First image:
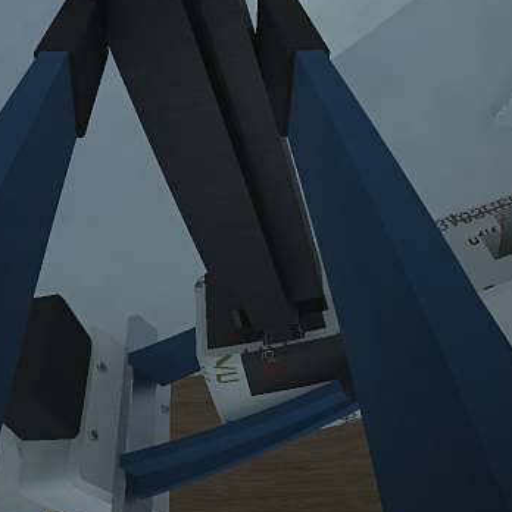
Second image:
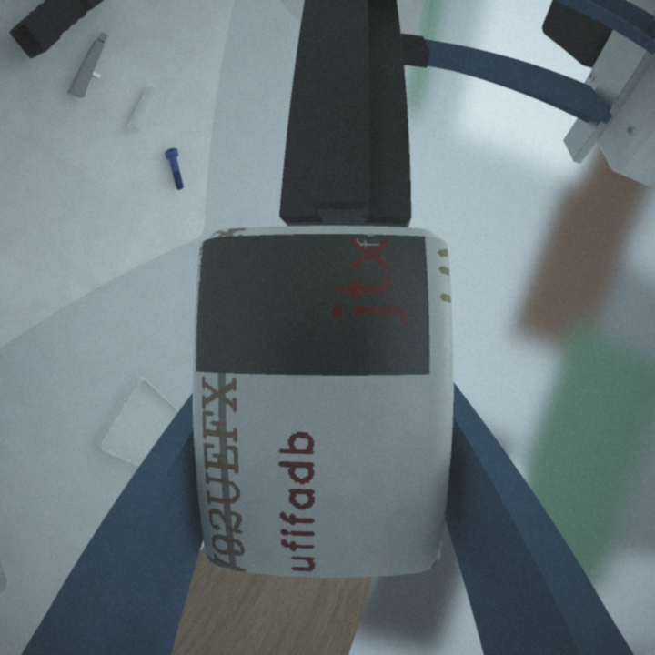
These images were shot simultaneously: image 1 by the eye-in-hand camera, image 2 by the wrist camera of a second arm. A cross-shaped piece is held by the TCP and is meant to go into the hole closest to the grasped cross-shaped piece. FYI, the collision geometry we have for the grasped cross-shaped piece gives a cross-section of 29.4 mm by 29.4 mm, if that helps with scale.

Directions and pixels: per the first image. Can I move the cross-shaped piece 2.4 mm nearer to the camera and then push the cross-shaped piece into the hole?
No. That move goes the wrong way. Tilt the cross-shaped piece's rear end 6 degrees to the right and 2 degrees further from the camera, pivoting on its tip. Roll it 8 degrees anticlockwise, as seen from its rear end. Shift the cross-shaped piece 2.4 mm further from the camera. Then slide it straight in.

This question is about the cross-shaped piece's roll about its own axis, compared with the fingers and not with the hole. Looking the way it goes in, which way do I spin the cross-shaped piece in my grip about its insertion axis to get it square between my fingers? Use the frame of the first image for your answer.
Counterclockwise

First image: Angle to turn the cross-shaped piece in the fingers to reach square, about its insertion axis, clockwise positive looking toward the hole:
-7°
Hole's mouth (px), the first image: x=277, y=305
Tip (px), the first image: x=275, y=292
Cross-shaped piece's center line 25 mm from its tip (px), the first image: x=255, y=238
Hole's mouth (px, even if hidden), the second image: x=336, y=266
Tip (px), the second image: x=346, y=228
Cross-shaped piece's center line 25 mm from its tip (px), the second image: x=349, y=137
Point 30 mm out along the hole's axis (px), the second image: x=335, y=155
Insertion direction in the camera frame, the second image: [0.00, 1.00, -0.10]
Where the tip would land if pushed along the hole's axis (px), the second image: x=346, y=266
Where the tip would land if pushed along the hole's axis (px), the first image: x=278, y=311

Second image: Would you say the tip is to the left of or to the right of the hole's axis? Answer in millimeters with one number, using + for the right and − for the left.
2.4

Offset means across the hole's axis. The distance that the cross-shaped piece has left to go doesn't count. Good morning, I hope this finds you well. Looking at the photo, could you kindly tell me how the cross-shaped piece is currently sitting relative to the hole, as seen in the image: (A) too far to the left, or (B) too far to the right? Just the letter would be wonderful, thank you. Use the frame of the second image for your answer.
B
